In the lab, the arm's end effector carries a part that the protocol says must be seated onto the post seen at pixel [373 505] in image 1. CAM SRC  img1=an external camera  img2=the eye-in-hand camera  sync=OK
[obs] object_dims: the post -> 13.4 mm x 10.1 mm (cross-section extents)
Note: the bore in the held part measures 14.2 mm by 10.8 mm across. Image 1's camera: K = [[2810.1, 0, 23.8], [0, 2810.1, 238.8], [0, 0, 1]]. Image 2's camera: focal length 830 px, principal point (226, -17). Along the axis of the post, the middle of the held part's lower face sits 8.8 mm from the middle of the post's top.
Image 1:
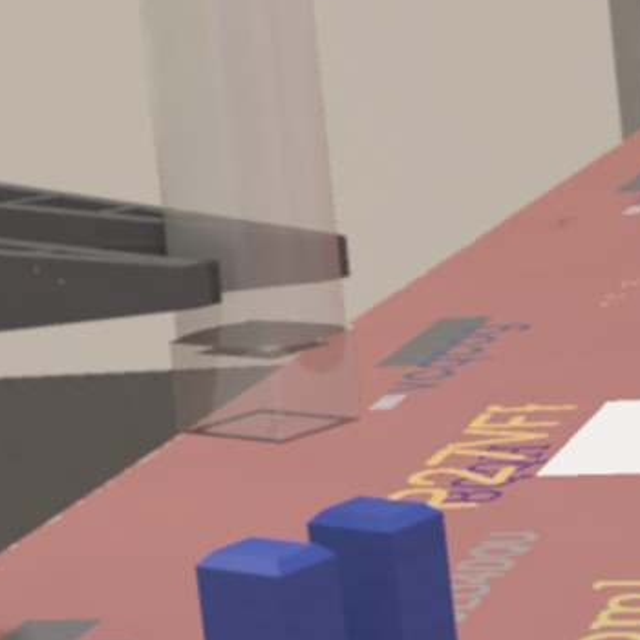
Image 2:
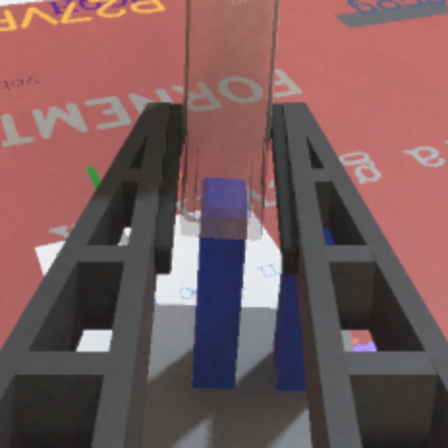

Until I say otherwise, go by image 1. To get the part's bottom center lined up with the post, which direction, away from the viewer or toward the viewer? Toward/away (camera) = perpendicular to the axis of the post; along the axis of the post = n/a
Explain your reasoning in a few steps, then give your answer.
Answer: Image 1: bottom at (270, 425), post at (373, 505)
Image 2: bottom at (222, 207), post at (224, 192)
Let g be the gap along the axis, d the offset away from image 1's camera, and s the offset to the right in image 1
s ≈ -11.5 mm
In image 1 it looks 11.3 mm out along the axis: 0.97 g + 0.24 d = 11.3
In image 2 it looks -0.3 mm across the axis (right is positive): -0.7 d - 0.71 s = -0.3
Solving: g = 8.7 mm, d = 12.1 mm
Final answer: toward

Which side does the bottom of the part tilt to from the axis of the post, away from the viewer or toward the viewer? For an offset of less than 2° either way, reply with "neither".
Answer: neither

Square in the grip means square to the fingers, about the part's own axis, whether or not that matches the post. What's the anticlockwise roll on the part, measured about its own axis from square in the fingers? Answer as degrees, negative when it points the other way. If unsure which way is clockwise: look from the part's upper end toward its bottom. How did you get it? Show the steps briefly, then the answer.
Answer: Across its bottom, its midline runs from (227, 438) to (312, 412)
Square in the fingers, that would run from (228, 438) to (311, 412)
So it's rolled about 2° clockwise
Final answer: -2

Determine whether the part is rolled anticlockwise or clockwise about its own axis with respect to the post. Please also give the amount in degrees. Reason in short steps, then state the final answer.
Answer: Across its bottom, its midline runs from (227, 438) to (312, 412)
Matched to the post, that would run from (229, 438) to (311, 412)
So it's rolled about 2° clockwise
Final answer: 2° clockwise

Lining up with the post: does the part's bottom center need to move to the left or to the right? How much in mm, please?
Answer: 11.5 mm right

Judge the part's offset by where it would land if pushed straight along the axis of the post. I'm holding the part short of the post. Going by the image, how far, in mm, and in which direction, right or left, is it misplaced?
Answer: 11.5 mm, left
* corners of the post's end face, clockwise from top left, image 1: (322, 509), (359, 495), (425, 502), (387, 516)
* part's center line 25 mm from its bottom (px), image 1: (249, 230)
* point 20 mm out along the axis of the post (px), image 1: (355, 345)
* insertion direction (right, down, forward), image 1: [0.13, 0.98, 0.13]
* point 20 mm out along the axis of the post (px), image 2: (230, 114)
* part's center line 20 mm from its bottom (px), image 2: (226, 120)
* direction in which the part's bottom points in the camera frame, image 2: [-0.04, 0.92, 0.39]
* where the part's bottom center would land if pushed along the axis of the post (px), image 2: (220, 243)
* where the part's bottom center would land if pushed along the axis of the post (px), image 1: (278, 493)

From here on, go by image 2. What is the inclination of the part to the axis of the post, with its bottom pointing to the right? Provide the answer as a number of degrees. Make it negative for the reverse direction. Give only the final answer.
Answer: 1

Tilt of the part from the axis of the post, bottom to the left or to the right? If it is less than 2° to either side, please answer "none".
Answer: none
